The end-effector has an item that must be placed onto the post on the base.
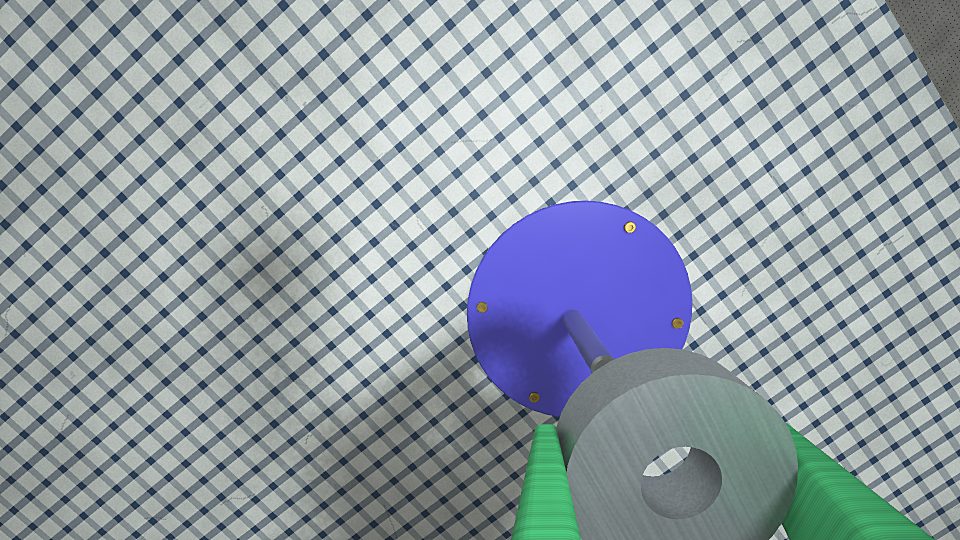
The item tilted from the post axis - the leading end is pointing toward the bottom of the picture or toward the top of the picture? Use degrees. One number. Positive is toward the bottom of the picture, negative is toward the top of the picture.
0

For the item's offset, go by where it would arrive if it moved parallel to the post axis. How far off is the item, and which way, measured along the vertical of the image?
5.3 mm toward the top

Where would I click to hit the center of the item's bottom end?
(655, 444)

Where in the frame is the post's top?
(604, 368)

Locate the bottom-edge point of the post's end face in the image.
(604, 378)

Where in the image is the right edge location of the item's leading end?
(756, 443)

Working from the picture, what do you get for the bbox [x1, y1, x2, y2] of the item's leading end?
[554, 348, 757, 532]

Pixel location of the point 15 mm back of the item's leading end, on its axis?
(679, 479)

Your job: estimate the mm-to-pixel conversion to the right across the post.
2.6

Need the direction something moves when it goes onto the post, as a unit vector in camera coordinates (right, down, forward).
[-0.01, -0.21, 0.98]

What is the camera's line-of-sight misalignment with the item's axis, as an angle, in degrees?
36°

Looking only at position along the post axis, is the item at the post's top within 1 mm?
no

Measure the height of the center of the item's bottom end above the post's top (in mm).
61.7 mm

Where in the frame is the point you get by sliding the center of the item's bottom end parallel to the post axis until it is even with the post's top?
(597, 355)

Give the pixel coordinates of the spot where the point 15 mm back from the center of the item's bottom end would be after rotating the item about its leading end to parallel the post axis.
(679, 480)
